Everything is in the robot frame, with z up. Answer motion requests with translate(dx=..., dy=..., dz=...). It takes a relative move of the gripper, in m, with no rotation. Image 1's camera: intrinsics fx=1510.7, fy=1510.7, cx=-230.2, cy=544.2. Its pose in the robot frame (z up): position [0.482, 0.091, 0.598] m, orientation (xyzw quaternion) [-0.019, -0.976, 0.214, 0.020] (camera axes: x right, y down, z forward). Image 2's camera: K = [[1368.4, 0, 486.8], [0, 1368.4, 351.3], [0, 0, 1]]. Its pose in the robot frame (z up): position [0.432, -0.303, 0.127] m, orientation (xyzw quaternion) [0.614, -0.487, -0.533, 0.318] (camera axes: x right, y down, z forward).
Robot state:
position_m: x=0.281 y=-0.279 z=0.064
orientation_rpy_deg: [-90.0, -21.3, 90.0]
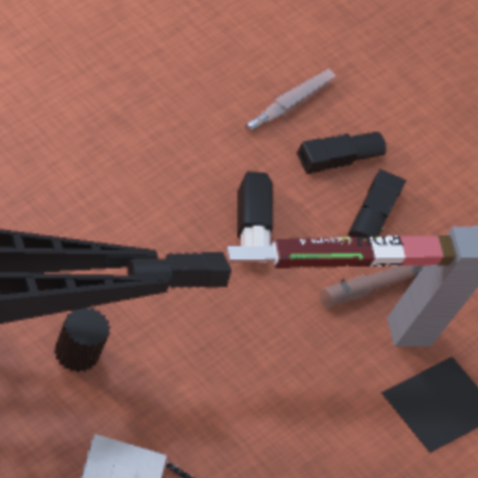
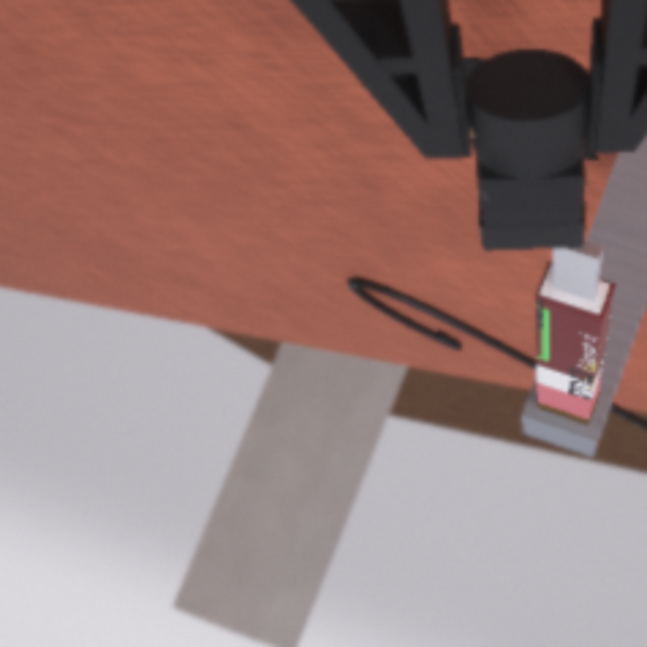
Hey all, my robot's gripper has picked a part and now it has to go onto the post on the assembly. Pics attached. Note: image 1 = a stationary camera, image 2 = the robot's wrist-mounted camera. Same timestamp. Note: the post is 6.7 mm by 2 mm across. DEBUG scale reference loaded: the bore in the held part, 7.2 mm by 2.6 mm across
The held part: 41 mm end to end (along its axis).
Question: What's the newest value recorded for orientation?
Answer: [-90.0, -21.3, 90.0]
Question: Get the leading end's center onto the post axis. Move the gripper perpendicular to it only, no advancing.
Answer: translate(dx=0.000, dy=-0.007, dz=0.001)
